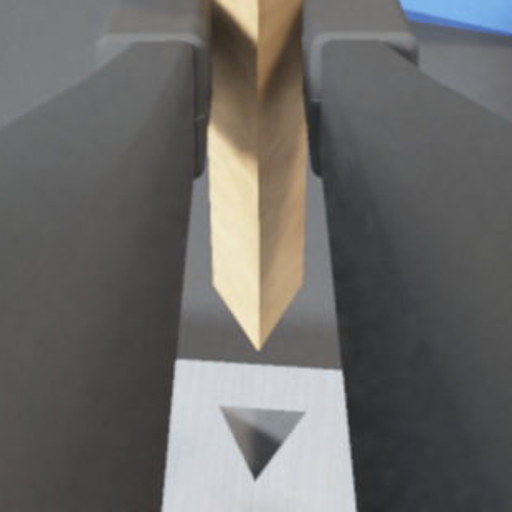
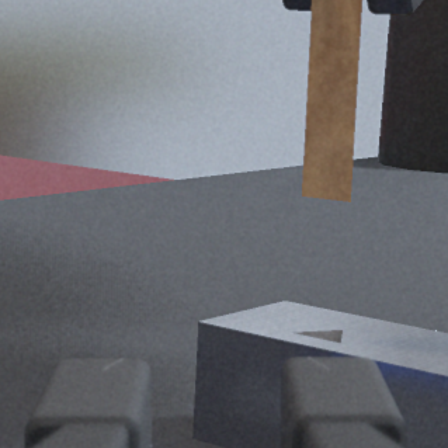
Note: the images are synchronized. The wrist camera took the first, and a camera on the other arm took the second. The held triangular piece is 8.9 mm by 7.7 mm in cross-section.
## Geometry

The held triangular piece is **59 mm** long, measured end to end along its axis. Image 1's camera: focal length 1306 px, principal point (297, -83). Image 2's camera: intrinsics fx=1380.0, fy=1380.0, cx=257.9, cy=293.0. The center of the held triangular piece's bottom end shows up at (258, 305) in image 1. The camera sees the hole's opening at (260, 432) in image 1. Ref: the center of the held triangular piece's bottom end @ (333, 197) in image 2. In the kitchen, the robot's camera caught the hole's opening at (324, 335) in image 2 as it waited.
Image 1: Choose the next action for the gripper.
Twist the held triangular piece 6 degrees clockwise, as seen from its back end. Then slide it straight in.
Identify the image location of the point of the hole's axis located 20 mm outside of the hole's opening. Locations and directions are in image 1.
(258, 323)
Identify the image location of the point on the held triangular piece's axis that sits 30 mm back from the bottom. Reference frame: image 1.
(257, 89)
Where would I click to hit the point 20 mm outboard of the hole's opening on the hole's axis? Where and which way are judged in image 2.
(332, 215)
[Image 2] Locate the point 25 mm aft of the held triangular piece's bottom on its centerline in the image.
(341, 41)
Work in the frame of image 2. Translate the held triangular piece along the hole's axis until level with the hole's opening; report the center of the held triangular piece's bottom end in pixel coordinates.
(323, 335)
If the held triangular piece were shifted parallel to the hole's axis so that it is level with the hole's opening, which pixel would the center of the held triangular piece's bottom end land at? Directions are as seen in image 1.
(260, 431)
